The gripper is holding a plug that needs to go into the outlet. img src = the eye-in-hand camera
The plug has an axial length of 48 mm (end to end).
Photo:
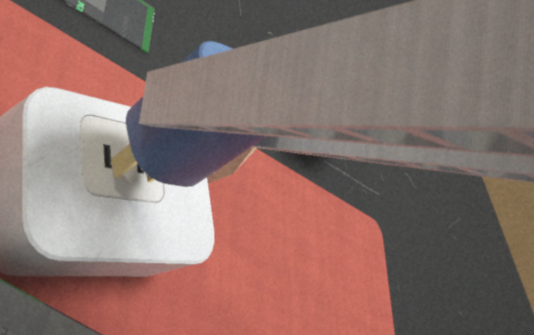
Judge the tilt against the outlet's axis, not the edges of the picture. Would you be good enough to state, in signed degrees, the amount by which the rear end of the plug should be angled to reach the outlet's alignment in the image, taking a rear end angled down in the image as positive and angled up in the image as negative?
+10°
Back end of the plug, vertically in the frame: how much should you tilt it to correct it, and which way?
10°, down
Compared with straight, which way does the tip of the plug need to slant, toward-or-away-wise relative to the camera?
Away from the camera
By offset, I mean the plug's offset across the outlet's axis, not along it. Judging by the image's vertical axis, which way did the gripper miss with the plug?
Down
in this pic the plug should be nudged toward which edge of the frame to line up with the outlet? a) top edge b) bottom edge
a
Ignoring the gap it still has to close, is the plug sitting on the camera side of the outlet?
Yes
